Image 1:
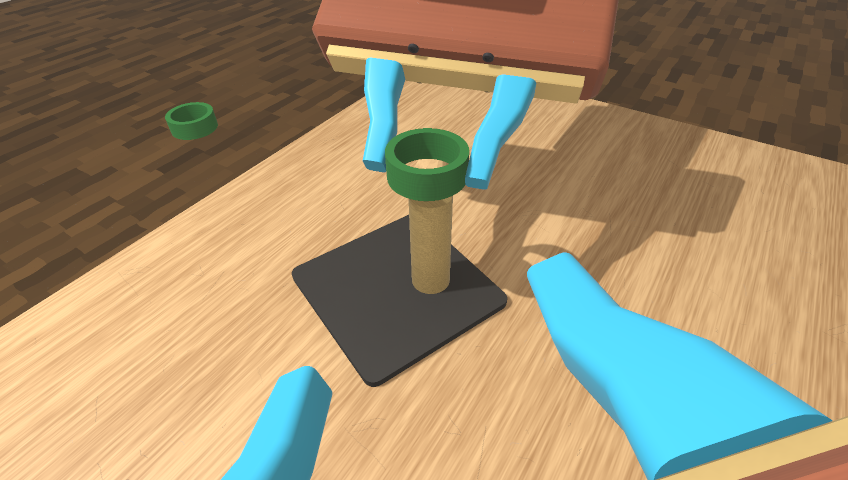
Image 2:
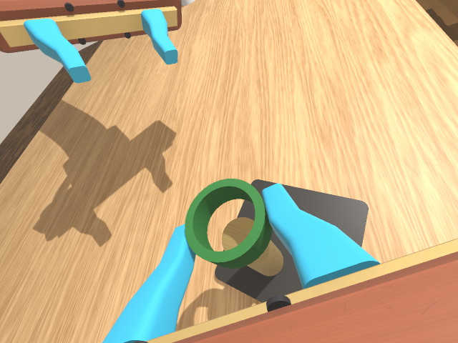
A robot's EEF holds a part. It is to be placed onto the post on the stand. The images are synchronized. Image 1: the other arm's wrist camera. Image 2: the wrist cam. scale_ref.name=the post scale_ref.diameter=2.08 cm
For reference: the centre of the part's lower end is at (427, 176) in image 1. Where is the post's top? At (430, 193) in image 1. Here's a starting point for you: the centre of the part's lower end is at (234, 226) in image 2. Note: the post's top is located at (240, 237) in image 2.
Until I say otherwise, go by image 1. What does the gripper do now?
It's lined up and straight, so push it straight on.
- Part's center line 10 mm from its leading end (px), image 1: (427, 157)
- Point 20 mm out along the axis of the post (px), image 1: (430, 157)
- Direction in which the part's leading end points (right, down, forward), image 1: [0.01, 0.73, 0.68]
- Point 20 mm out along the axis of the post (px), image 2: (224, 224)
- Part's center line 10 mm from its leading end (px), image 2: (226, 219)
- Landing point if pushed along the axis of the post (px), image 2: (241, 233)
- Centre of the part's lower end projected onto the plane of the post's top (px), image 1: (427, 195)

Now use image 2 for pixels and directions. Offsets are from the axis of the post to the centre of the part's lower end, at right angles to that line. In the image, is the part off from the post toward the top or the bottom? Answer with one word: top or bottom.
top

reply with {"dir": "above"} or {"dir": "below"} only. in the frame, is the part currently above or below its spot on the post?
{"dir": "above"}
